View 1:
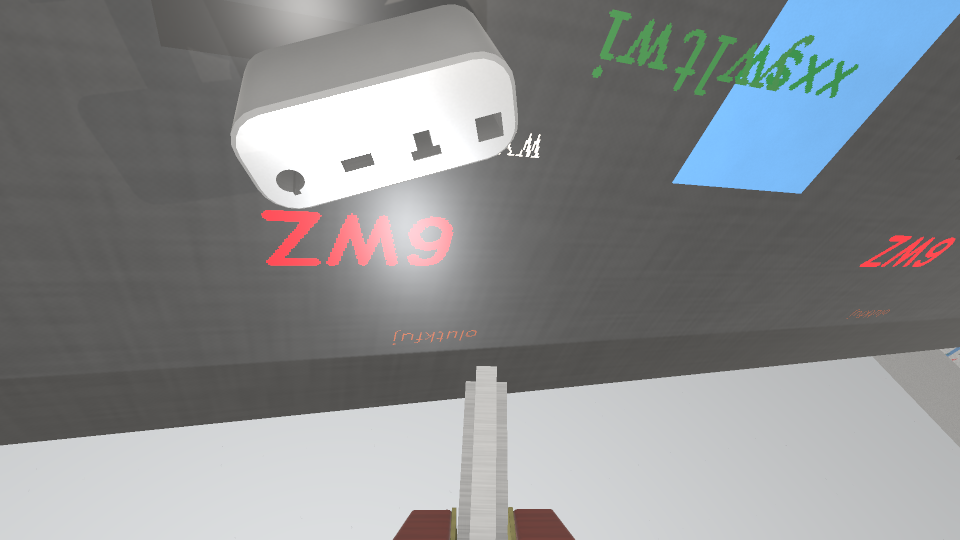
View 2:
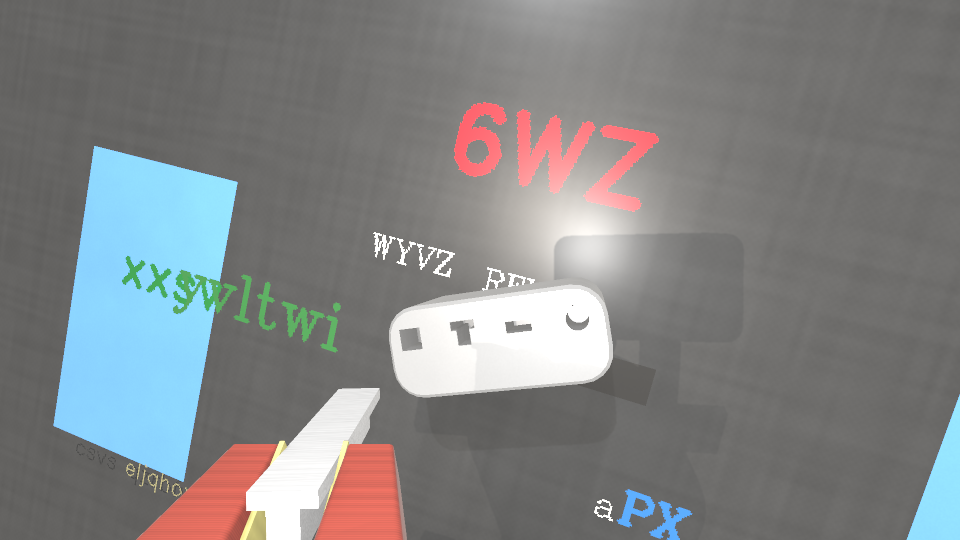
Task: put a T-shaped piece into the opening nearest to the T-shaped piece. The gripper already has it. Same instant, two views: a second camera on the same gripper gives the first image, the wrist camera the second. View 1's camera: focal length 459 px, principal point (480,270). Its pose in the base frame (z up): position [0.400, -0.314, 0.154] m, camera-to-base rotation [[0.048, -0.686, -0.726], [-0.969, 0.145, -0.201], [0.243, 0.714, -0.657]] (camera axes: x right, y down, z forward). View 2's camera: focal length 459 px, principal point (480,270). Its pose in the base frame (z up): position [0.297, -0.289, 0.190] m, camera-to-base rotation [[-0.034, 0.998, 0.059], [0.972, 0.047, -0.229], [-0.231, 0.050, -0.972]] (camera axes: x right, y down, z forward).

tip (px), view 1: (486,376)
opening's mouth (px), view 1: (424,144)
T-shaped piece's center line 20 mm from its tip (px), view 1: (483,497)
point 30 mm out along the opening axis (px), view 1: (444,210)
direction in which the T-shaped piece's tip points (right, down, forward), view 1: [0.03, -0.74, 0.67]
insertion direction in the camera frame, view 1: [-0.24, -0.71, 0.66]
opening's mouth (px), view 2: (463,333)
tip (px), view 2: (359,408)
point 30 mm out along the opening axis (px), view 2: (434,352)
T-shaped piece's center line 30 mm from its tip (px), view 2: (304,493)
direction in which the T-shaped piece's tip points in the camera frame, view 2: [-0.04, -0.04, 1.00]
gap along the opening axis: 76 mm
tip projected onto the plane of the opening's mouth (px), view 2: (467,332)
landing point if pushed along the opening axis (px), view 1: (419,146)
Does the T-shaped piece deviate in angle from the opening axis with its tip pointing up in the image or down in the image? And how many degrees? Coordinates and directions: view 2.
down, 1 degree
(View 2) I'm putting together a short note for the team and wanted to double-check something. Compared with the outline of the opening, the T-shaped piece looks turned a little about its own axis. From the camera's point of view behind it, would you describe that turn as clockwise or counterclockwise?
Clockwise
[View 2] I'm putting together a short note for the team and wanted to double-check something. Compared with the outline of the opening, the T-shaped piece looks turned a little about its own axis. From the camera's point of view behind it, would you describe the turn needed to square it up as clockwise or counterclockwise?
Counterclockwise
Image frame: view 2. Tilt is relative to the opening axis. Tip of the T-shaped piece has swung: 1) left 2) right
1
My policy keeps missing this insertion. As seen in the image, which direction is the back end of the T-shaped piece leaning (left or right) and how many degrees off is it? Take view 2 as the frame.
Right, 16 degrees
